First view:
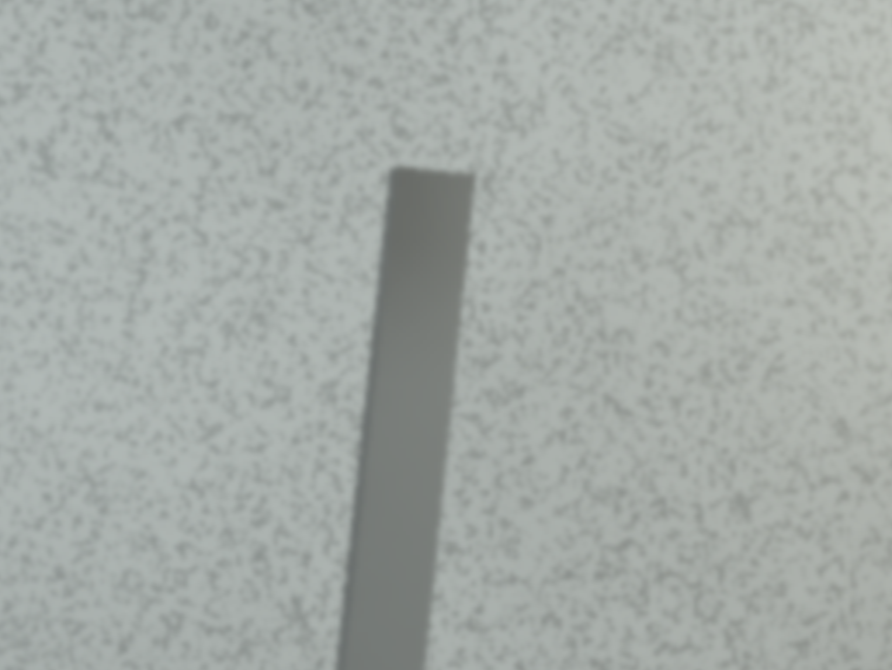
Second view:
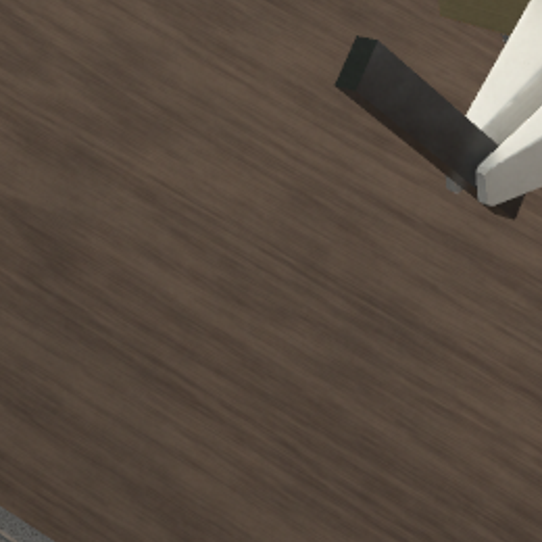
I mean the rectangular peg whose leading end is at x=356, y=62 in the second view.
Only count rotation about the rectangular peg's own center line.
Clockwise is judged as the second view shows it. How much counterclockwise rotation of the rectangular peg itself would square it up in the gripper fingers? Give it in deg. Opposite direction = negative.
-4
